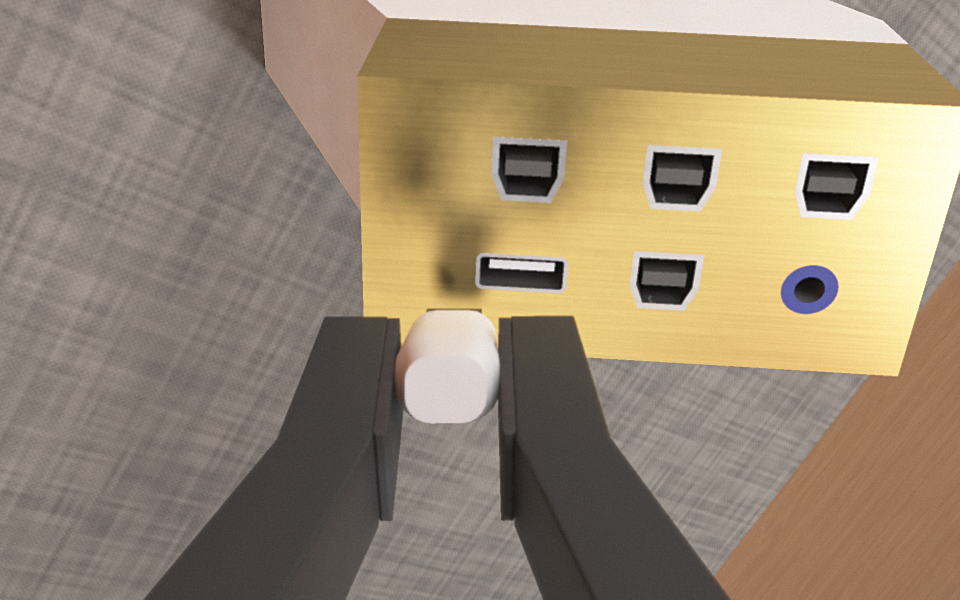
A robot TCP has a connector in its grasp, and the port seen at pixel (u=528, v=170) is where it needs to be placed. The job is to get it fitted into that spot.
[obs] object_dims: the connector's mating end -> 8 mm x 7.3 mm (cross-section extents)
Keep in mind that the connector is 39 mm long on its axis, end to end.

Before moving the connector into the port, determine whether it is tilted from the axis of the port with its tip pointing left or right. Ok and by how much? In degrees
1° left
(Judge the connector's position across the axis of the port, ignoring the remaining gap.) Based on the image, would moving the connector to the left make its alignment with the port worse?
Yes
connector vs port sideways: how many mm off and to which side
8.2 mm, left
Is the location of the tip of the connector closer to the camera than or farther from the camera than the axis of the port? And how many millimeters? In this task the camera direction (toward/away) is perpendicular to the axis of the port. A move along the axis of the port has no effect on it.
24.0 mm farther
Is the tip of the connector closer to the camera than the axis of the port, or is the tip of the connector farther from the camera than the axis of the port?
farther
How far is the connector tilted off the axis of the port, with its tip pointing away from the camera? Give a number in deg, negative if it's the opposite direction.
23
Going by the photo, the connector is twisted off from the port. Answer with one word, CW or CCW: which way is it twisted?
CCW
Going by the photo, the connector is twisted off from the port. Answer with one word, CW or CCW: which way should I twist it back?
CW
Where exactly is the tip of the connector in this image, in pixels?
(454, 332)
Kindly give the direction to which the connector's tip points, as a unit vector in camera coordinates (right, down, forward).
[0.00, -0.12, 0.99]
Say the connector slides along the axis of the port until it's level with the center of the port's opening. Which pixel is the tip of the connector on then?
(457, 310)
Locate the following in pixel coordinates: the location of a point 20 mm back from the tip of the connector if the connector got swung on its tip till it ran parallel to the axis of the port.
(442, 414)
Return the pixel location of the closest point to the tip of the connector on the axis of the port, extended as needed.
(527, 189)
